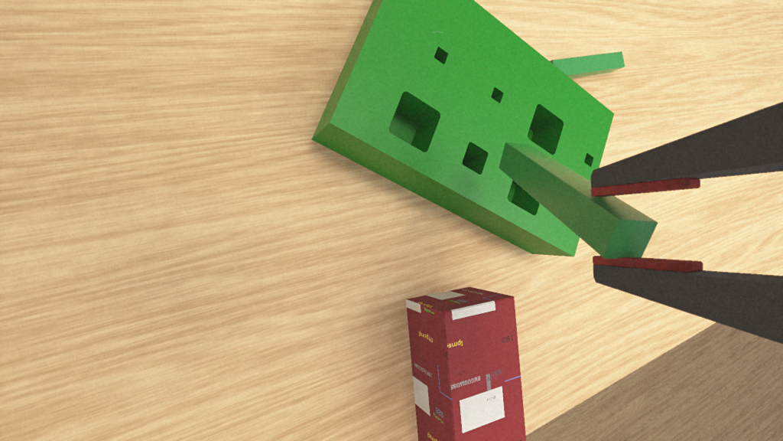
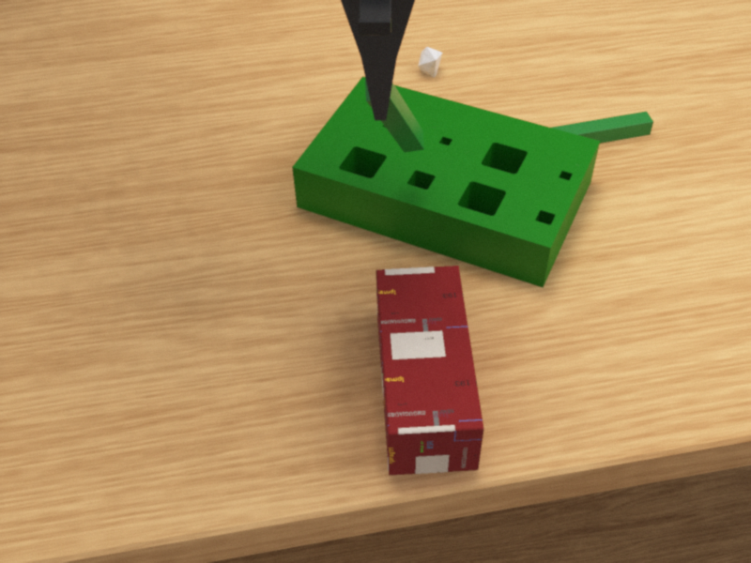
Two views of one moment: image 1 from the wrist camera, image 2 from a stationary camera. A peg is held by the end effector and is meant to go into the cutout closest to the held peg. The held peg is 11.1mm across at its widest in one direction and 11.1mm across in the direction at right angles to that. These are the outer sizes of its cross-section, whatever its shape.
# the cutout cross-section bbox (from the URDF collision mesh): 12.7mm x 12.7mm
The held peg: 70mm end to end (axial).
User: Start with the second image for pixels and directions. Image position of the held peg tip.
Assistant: (413, 141)

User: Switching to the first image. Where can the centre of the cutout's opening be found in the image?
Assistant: (475, 158)

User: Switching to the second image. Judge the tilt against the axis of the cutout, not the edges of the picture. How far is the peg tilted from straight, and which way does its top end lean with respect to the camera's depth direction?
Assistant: 29 degrees, top end toward the camera

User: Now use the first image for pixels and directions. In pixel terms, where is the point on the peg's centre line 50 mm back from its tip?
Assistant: (585, 207)

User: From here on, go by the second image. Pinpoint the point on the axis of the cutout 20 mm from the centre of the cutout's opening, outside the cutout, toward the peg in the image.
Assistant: (422, 152)

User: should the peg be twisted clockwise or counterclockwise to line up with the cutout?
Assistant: clockwise

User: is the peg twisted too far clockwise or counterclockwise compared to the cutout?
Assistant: counterclockwise

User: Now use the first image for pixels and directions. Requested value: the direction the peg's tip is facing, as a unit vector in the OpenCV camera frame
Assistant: [-0.14, -0.45, 0.88]

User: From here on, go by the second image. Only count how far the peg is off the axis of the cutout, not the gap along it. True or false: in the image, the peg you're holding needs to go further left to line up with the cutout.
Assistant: False

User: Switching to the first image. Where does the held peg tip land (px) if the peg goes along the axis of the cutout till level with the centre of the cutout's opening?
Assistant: (467, 168)

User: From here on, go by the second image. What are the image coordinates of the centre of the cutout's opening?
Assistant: (421, 179)

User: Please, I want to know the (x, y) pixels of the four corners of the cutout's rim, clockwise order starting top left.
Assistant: (415, 169), (436, 175), (427, 190), (406, 183)

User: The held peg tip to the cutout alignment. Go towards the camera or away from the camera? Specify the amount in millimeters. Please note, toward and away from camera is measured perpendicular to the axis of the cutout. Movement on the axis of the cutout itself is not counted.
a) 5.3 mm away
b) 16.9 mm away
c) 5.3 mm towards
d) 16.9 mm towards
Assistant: a

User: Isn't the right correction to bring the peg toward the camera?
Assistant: No

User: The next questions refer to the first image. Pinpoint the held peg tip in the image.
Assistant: (514, 156)

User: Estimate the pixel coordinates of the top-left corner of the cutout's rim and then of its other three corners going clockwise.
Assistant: (469, 140), (488, 152), (481, 175), (461, 164)

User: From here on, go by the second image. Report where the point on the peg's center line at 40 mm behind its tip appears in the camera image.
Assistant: (393, 112)

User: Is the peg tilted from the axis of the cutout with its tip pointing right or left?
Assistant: right

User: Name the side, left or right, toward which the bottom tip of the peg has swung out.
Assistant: right

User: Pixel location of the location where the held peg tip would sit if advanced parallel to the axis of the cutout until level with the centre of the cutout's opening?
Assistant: (412, 186)

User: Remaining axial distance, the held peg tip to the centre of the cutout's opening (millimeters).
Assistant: 32.5 mm

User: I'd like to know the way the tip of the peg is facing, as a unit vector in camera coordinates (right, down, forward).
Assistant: [0.27, 0.20, 0.94]

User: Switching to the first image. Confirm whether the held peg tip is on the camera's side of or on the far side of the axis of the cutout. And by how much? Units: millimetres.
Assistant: camera's side, 6.2 mm

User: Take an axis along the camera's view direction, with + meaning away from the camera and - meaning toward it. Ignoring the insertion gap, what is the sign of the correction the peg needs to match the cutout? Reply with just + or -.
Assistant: +
